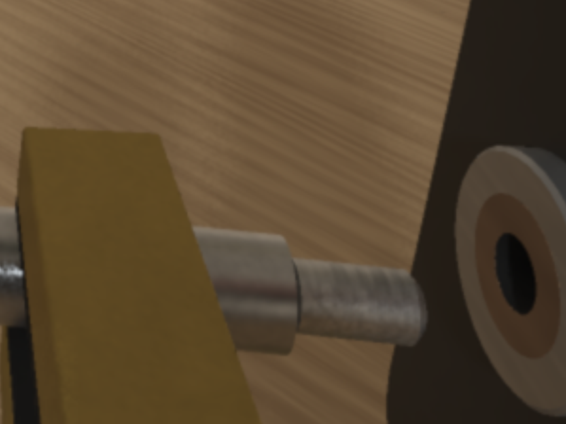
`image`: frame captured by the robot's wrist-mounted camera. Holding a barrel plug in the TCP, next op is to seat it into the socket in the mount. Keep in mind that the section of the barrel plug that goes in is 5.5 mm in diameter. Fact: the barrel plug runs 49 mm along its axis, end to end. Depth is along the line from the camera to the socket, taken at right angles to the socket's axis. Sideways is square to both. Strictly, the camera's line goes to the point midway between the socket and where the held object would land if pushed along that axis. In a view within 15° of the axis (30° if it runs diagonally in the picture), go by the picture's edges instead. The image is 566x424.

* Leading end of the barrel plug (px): (416,308)
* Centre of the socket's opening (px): (515,273)
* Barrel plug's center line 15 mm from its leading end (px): (232,288)
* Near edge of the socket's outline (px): (535,273)
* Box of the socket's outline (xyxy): [494, 232, 537, 314]
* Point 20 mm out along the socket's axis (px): (272,261)
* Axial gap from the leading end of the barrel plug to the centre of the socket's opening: 0.74 cm
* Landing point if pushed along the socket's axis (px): (504,311)
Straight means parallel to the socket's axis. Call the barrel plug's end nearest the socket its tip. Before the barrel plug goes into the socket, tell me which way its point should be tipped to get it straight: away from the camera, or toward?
Away
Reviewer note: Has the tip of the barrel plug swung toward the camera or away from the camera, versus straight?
The tip has swung 4° toward the camera.
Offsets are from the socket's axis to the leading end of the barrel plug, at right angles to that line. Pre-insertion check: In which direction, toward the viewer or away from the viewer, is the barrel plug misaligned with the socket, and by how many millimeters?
Away from the viewer, 2.8 mm
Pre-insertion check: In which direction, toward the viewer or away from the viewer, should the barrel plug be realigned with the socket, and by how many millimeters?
Toward the viewer, 2.8 mm
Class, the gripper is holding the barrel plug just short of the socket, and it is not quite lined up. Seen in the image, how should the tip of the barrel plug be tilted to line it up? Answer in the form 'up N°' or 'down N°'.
up 3°
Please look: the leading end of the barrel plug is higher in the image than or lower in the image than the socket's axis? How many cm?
Lower, 0.28 cm
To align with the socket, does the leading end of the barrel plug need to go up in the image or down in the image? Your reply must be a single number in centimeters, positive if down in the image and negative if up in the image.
-0.28
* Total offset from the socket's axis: 0.40 cm
